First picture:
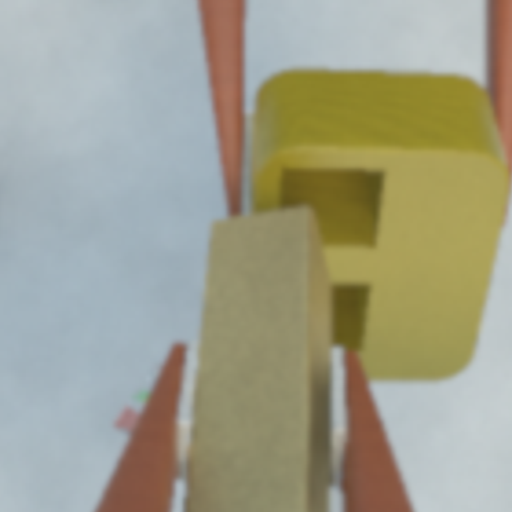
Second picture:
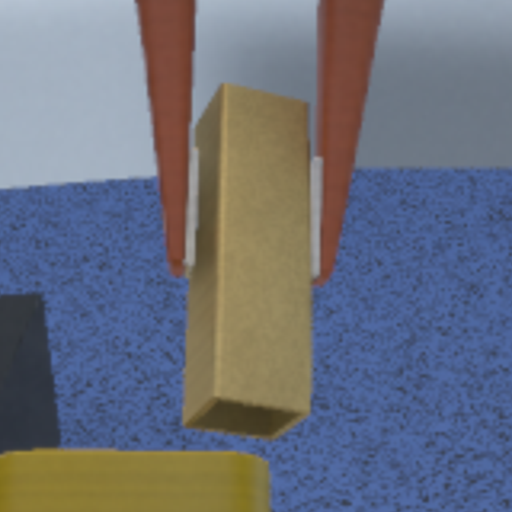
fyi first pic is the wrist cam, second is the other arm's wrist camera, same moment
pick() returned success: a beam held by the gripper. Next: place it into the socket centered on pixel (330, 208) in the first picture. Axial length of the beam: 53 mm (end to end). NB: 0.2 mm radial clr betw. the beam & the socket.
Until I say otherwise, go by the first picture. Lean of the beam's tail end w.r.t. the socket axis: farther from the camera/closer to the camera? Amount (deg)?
1° farther
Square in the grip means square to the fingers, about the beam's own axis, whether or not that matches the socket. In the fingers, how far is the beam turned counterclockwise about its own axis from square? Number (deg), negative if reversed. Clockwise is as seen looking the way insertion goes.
15
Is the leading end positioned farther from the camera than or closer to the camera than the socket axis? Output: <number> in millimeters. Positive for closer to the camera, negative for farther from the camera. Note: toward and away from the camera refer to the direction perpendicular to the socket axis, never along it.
-1
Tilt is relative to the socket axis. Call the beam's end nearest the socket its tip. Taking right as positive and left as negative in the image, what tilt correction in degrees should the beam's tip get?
-3°
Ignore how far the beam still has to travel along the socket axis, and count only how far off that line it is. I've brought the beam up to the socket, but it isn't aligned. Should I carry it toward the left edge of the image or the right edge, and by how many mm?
The right edge, 9 mm
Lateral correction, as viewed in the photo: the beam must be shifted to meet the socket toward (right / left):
Right
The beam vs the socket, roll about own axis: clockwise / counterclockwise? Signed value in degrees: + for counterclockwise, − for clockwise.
15
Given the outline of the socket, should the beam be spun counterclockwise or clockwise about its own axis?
clockwise
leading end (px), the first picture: (271, 251)
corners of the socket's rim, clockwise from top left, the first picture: (281, 167), (385, 169), (376, 247), (276, 246)
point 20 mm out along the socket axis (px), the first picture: (337, 300)
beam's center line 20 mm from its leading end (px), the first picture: (266, 351)
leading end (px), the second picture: (245, 419)
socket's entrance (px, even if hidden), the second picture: (184, 471)
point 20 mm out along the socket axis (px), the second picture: (183, 340)
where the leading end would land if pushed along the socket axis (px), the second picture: (246, 475)
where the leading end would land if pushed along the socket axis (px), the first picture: (270, 215)
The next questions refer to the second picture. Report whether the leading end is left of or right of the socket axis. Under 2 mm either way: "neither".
right
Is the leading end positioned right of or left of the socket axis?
right
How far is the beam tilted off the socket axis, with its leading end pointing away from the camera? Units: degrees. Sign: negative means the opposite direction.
-1
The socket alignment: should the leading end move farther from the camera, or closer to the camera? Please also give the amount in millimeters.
2 mm closer
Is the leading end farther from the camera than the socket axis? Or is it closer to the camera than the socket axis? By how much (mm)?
2 mm farther
